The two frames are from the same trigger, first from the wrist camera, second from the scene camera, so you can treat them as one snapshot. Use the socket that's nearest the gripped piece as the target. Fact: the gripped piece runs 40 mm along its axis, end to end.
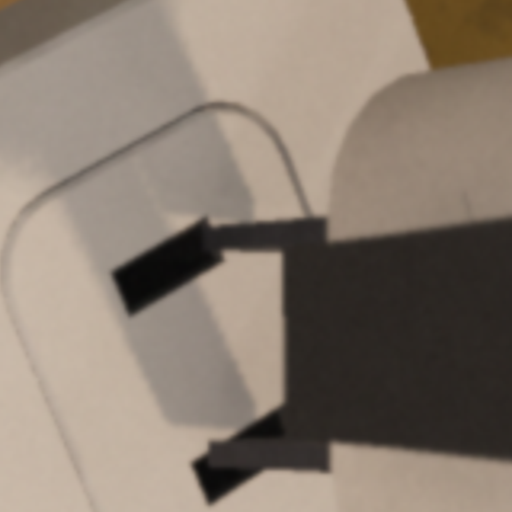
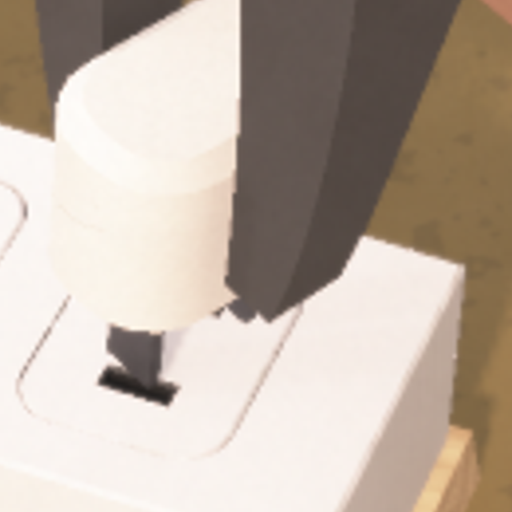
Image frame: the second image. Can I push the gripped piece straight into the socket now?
Not yet. Swing the gripped piece's rear end 3° left and 3° away from the camera, pivoting on its leading end. Turn it 26° counterclockwise, as seen from its rear end. Shift the gripped piece 1.7 mm left and 0.6 mm away from the camera. Then push it straight in.
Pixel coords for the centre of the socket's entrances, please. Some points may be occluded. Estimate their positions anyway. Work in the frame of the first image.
(207,361)
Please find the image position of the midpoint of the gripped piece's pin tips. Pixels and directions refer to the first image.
(242,345)
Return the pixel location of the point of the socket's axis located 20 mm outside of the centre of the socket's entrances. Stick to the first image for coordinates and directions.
(440,361)
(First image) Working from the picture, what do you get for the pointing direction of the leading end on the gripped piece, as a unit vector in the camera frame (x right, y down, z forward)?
[-0.50, 0.02, 0.87]
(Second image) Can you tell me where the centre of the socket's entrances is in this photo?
(163,340)
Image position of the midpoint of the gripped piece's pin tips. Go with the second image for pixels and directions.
(181,336)
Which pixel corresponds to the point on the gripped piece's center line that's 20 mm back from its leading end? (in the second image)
(194,208)
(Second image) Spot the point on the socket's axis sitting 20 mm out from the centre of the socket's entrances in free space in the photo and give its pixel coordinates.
(166,206)
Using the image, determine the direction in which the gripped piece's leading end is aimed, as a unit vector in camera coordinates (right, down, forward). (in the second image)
[-0.21, 0.69, 0.69]
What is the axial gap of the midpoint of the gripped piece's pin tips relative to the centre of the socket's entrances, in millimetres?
1.3
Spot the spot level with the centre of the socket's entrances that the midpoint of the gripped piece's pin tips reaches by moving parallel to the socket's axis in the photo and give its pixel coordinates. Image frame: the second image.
(181,344)
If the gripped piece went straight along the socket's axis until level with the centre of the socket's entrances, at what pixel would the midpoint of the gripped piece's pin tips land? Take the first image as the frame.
(228,345)
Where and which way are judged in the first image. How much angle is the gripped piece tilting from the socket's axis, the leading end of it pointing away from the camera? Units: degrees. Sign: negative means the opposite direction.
-4
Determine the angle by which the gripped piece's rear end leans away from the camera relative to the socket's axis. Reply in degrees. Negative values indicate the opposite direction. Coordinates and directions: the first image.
+4
